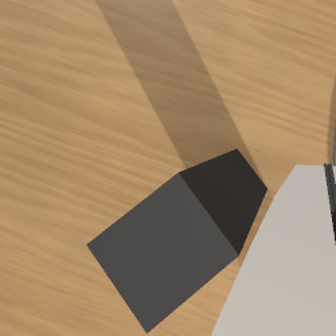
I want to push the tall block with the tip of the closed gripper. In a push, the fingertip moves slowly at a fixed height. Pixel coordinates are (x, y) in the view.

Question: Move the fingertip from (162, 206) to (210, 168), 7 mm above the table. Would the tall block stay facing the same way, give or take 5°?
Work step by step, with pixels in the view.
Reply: In the view, it goes mostly right.
The center of mass is at (208, 206). Projected to the push's height, it's at (228, 188).
The push's line passes above the center of mass.
Pushing right, above the center of mass, turns it clockwise.
Answer: No.
